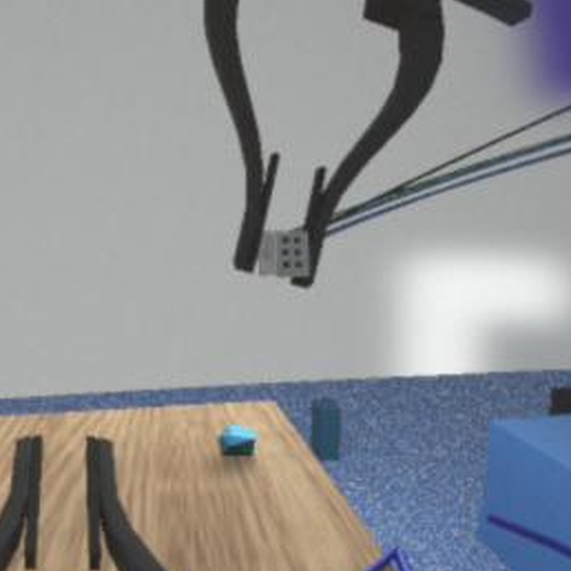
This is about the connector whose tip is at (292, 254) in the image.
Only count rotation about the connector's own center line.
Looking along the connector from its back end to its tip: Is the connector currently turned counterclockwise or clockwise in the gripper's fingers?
Clockwise
